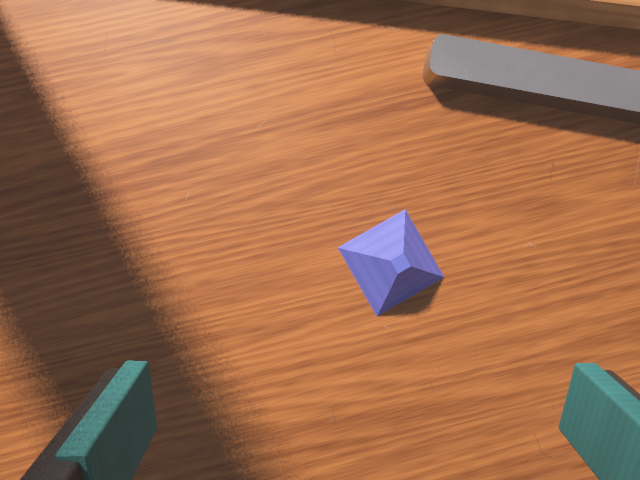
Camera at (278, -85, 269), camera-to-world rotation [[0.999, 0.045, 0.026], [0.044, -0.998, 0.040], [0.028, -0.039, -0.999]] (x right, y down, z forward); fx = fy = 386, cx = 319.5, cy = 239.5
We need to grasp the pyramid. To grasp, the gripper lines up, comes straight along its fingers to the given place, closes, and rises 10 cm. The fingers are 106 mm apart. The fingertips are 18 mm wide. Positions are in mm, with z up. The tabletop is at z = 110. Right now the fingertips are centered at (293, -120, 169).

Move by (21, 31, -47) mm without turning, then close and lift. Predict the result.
It slips out of the fingers as they lift.

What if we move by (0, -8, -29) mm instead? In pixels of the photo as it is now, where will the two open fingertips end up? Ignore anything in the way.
(188, 388) and (507, 388)
